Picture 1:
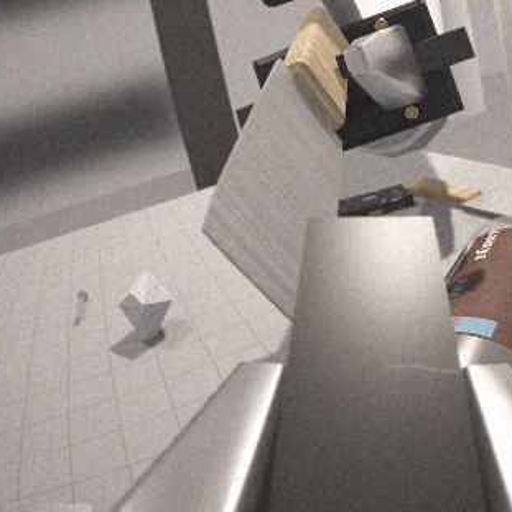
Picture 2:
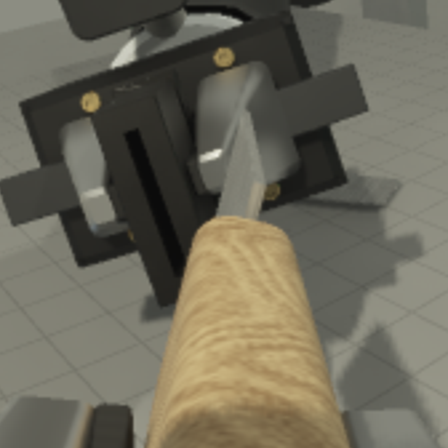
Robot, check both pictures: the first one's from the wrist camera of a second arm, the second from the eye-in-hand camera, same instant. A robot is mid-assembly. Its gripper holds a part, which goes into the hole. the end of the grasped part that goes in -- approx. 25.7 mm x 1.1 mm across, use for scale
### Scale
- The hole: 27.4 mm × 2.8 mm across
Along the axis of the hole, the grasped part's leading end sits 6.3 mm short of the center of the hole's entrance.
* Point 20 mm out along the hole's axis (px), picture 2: (145, 233)
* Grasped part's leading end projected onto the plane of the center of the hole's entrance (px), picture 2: (226, 175)
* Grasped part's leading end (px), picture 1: (266, 296)
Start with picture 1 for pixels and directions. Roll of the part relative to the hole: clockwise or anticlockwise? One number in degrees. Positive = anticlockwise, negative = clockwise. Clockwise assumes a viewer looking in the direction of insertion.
-32.8
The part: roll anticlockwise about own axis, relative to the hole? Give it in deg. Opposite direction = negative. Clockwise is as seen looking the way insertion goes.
-32.8
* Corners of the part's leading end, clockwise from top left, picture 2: (242, 109), (246, 110), (210, 252), (206, 252)
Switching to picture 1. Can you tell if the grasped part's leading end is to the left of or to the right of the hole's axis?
Left
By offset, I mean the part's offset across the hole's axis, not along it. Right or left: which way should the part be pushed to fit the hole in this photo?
It should be pushed to the right.
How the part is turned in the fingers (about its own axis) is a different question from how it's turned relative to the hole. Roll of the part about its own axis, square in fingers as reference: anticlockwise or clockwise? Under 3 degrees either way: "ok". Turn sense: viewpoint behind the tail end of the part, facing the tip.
Clockwise
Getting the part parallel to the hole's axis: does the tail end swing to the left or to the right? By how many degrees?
0.0 degrees
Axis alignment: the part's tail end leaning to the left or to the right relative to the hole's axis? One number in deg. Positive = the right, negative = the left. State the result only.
0.0
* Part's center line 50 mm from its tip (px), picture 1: (303, 129)
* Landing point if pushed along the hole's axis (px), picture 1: (259, 331)
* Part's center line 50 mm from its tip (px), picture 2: (225, 271)
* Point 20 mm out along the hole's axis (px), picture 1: (368, 239)
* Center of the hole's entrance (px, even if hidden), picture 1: (369, 339)
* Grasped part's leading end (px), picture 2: (226, 182)
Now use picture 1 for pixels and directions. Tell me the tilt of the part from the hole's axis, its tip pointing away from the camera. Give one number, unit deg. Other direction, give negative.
0.0
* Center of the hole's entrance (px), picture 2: (156, 204)
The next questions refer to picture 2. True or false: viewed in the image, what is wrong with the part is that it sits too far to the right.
True
